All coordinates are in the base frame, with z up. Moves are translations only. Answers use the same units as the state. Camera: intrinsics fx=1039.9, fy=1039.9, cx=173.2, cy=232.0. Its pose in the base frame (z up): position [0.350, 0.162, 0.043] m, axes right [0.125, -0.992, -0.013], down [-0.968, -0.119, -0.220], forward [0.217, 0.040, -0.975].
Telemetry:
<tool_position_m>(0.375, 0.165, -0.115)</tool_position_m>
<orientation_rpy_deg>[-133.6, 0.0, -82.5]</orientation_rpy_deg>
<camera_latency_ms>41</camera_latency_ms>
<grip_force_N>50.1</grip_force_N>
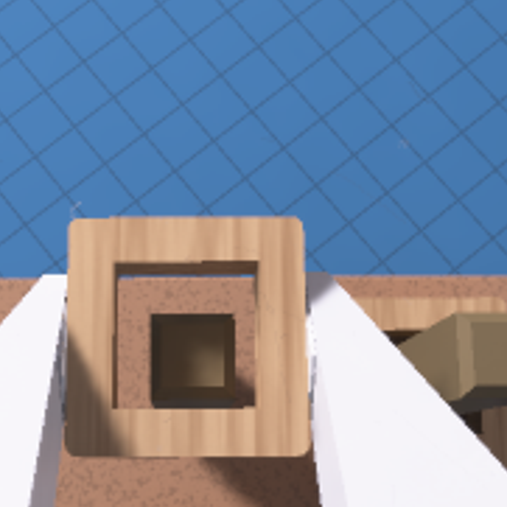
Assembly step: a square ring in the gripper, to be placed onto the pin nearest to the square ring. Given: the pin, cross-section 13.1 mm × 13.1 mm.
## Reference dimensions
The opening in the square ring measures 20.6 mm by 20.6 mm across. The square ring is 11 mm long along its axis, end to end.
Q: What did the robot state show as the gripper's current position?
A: (0.375, 0.165, -0.115)
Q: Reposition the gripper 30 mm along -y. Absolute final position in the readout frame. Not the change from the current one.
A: (0.375, 0.135, -0.115)
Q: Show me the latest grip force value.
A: 50.1 N
